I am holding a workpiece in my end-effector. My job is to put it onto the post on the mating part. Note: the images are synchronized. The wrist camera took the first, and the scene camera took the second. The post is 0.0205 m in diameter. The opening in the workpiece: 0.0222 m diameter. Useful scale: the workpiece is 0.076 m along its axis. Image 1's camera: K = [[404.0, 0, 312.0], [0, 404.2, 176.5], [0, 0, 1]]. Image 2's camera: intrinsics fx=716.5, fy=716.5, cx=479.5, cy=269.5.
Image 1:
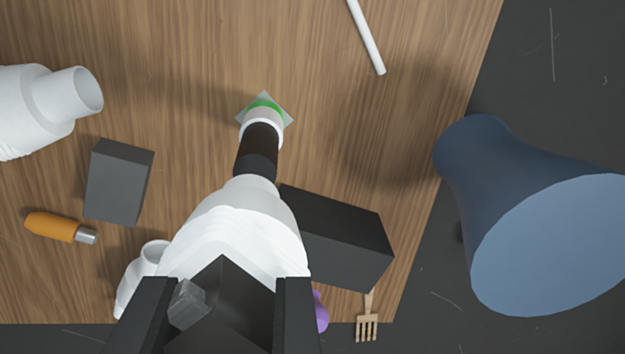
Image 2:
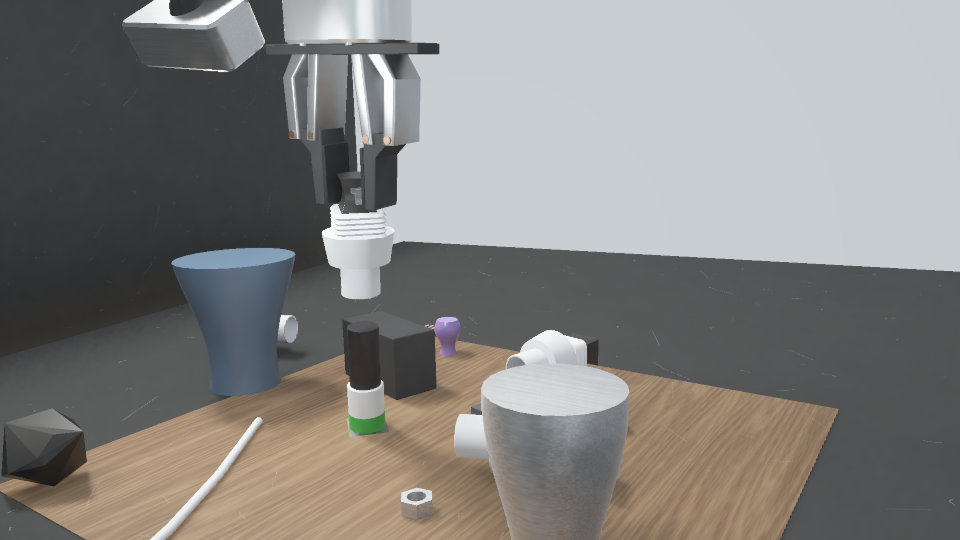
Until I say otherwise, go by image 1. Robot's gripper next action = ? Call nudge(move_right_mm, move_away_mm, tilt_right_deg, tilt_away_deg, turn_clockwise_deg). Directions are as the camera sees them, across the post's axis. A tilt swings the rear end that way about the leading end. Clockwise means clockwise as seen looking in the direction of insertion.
nudge(0.0, 0.0, 0, 0, 0)
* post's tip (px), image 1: x=254, y=173
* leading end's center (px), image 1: x=250, y=199
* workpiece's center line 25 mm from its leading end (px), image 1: x=243, y=236
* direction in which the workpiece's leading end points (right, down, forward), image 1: [-0.04, -0.48, 0.87]
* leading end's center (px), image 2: x=361, y=293
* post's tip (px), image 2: x=362, y=326
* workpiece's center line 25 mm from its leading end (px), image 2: x=359, y=255
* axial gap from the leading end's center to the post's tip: 23 mm
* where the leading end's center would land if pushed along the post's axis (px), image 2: x=362, y=326
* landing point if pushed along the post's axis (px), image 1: x=254, y=173
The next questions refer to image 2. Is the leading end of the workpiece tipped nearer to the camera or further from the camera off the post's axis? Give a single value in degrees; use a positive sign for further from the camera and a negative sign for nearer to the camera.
0.0
